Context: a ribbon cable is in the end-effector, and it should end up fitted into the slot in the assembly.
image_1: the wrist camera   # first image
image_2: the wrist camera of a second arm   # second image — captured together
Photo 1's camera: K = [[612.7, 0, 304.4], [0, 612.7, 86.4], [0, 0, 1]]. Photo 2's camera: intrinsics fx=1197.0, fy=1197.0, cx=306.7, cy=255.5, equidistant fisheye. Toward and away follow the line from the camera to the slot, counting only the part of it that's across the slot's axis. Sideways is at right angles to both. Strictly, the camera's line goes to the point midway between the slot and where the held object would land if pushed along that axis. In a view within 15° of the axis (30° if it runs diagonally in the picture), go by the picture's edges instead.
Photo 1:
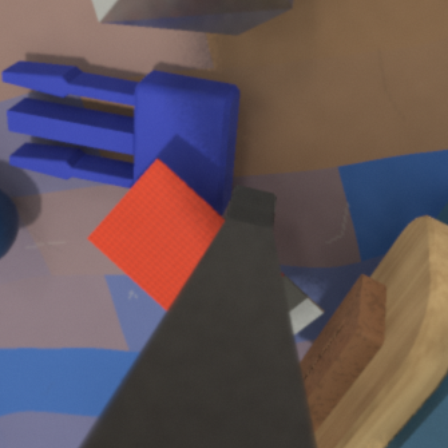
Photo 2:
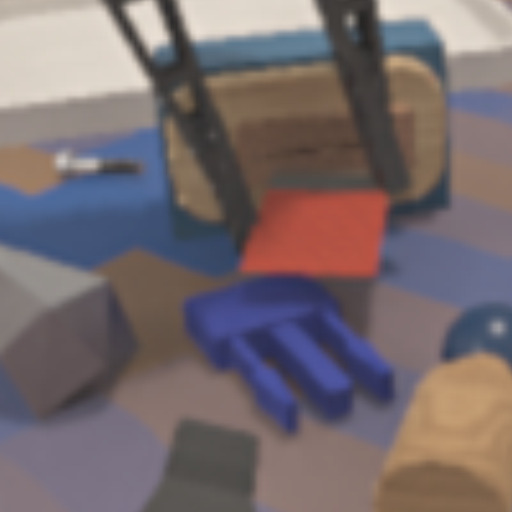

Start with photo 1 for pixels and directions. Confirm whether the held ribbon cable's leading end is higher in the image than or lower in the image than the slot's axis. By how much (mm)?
Higher, 1.4 mm
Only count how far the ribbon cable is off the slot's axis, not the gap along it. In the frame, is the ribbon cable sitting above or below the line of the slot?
Above
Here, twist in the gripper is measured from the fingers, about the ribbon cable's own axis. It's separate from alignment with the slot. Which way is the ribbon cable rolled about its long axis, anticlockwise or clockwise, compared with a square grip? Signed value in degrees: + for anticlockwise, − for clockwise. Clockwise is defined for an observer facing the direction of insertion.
-13
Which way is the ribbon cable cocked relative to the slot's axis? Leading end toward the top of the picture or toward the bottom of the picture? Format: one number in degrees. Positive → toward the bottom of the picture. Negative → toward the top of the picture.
15
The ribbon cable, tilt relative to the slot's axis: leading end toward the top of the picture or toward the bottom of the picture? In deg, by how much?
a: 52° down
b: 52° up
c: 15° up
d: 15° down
d
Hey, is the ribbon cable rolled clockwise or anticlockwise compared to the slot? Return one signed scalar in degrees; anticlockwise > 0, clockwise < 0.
-2
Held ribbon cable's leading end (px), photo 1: (279, 345)
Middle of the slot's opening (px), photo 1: (310, 369)
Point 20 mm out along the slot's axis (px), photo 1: (215, 323)
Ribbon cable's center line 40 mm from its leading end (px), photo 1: (125, 204)
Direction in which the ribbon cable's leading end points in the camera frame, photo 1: [0.73, 0.68, 0.04]
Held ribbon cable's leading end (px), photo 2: (332, 169)
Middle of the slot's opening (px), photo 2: (327, 149)
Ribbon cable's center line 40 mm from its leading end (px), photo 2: (308, 269)
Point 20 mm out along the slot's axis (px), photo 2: (338, 182)
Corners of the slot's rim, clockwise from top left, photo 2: (268, 154), (385, 141), (385, 145), (269, 158)
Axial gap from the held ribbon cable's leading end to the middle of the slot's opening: 7.0 mm
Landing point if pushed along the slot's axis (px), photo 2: (328, 158)
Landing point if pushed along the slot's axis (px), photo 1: (311, 361)
